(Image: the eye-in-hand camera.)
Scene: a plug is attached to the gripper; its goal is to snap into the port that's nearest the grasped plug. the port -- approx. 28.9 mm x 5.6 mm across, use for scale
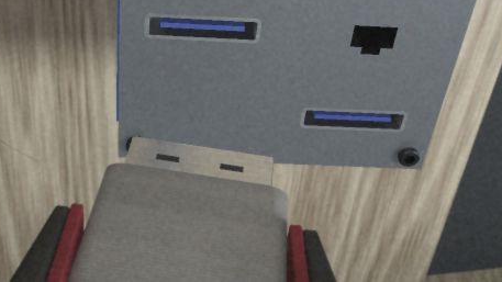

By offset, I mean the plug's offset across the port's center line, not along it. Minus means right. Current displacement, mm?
1.3 mm
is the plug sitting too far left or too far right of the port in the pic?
too far left
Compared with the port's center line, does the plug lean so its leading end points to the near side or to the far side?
Near side
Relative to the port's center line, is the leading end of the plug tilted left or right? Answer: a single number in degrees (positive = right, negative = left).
+9
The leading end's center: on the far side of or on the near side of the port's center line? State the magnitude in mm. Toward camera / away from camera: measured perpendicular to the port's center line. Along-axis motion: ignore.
1.2 mm to the far side
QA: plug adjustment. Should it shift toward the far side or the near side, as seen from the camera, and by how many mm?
Near side, 1.2 mm
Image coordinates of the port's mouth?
(202,28)
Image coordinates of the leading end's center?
(201,154)
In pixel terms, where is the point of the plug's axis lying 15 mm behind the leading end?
(190,216)
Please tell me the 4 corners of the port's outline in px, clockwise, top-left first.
(148,16), (257,22), (255,40), (147,34)
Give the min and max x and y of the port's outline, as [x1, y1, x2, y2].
[147, 16, 257, 40]
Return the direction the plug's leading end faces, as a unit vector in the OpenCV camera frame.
[0.14, -0.51, 0.85]
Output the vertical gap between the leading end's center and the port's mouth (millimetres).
45.9
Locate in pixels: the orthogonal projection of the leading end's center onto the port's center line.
(208,149)
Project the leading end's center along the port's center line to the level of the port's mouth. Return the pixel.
(197,32)
